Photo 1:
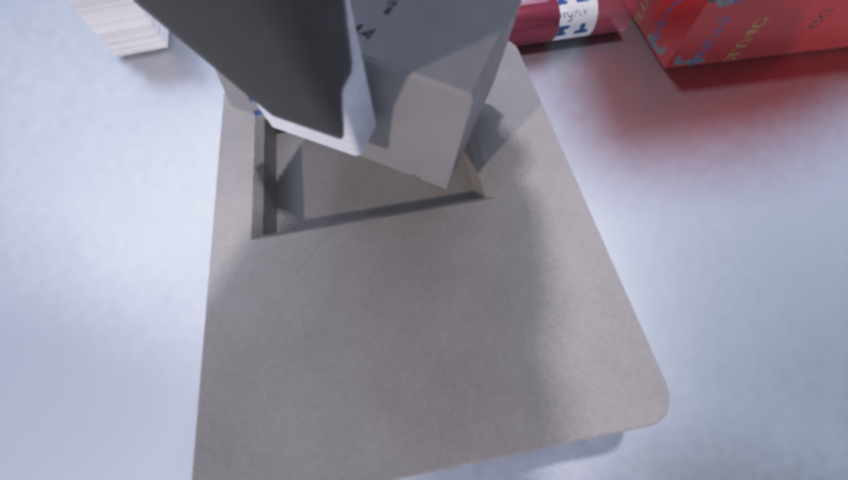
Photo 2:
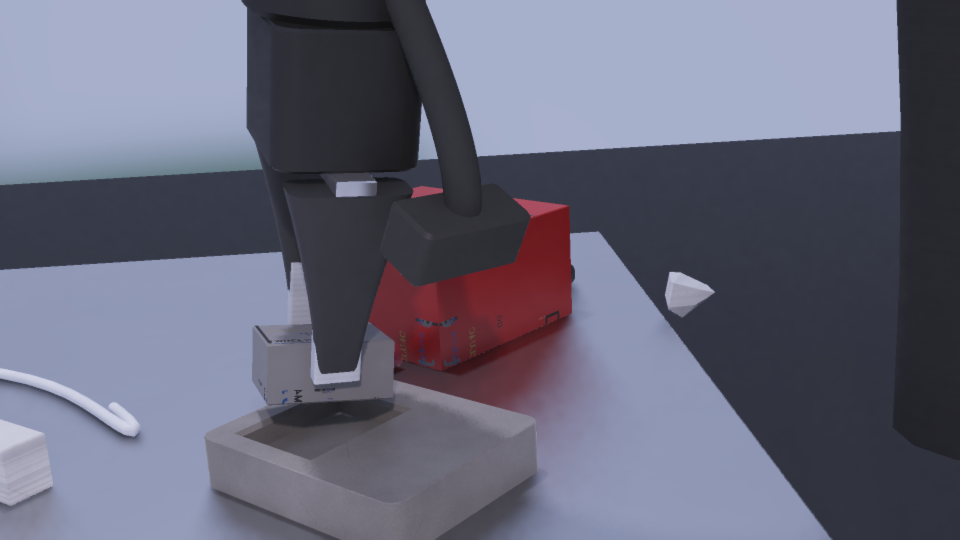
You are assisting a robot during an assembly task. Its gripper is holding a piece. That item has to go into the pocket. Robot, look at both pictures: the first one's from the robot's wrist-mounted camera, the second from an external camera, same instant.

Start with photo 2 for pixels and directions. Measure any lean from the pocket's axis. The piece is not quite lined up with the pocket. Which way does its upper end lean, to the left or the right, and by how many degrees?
To the right, 6°
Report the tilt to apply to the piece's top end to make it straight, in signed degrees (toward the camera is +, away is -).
+7°
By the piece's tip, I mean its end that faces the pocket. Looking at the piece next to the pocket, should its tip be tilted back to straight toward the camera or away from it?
Its tip should be tilted back away from the camera.
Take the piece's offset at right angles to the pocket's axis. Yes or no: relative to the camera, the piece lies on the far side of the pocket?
Yes
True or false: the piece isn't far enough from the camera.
False
